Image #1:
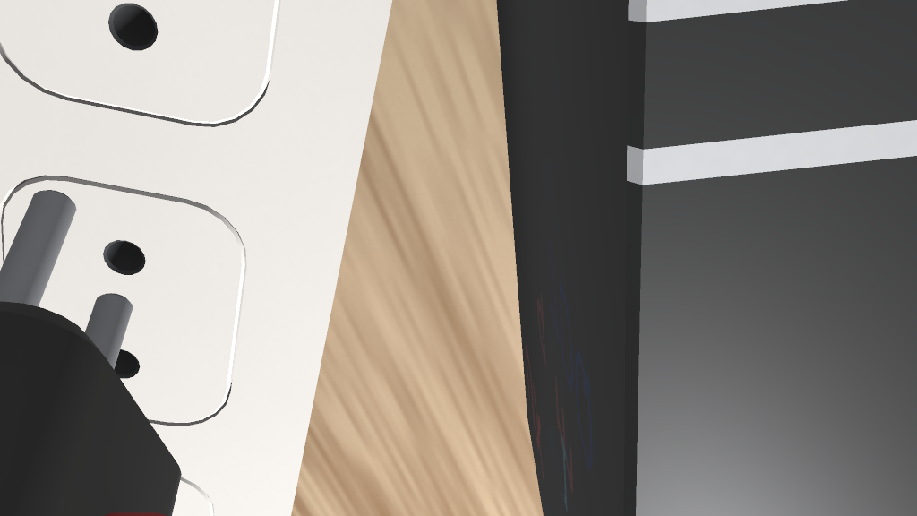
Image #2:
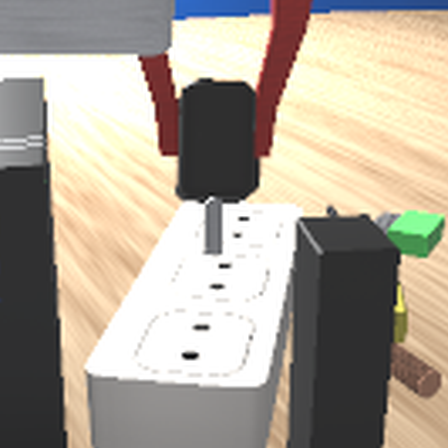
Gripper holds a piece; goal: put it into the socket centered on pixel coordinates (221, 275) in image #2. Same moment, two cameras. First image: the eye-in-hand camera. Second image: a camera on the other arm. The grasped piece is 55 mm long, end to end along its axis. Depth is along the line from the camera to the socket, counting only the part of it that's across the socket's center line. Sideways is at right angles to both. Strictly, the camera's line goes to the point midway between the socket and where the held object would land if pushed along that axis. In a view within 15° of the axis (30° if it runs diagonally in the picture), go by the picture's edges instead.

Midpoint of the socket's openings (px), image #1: (122, 313)
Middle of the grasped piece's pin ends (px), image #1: (88, 254)
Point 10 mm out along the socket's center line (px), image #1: (98, 356)
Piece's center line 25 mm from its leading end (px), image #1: (13, 458)
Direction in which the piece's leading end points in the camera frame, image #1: [0.02, -0.80, 0.60]
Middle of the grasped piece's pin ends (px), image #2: (212, 255)
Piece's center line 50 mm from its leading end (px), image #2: (215, 103)
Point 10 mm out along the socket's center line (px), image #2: (221, 249)
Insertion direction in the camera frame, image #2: [0.01, 0.94, 0.34]
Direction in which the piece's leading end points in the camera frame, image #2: [-0.02, 1.00, -0.03]
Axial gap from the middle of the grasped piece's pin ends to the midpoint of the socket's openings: 1.53 cm
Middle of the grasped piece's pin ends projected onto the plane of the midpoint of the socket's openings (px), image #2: (212, 298)
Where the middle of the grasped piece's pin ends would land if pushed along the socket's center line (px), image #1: (128, 194)
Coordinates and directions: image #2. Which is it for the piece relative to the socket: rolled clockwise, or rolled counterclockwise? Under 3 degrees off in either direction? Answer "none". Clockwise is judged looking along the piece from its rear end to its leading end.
Counterclockwise
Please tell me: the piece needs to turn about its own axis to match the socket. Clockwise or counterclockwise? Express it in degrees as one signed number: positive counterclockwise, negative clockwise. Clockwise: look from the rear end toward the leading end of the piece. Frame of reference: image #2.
-13.8
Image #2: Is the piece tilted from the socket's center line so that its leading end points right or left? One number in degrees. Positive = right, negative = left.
-1.4
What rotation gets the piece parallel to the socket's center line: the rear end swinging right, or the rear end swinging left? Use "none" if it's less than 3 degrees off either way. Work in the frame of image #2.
none
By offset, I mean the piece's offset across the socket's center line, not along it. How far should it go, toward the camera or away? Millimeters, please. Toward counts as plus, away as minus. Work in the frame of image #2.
-19.3 mm
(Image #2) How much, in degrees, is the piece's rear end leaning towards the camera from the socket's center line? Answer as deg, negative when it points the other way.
-21.7
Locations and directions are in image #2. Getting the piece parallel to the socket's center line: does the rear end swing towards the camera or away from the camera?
Towards
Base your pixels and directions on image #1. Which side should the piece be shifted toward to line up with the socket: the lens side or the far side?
the far side
